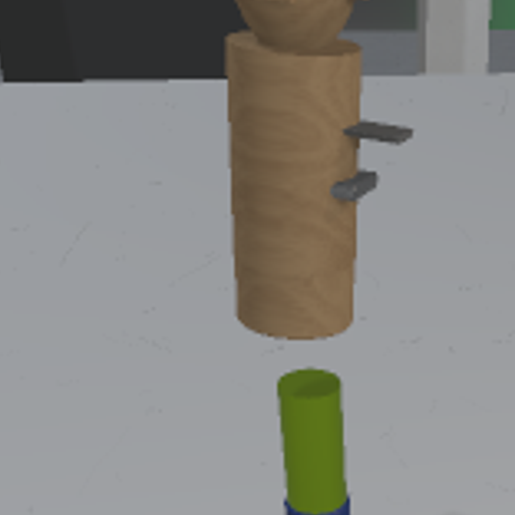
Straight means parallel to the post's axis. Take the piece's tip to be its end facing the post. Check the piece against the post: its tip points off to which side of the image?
Left
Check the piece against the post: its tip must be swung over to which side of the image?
Right
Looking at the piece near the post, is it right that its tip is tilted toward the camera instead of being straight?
Yes
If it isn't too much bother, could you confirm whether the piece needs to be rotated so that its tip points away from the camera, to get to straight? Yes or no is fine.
Yes
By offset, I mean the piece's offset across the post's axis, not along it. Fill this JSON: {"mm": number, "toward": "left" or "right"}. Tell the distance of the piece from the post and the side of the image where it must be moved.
{"mm": 1, "toward": "right"}
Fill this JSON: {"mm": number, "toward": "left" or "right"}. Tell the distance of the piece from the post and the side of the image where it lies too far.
{"mm": 1, "toward": "left"}
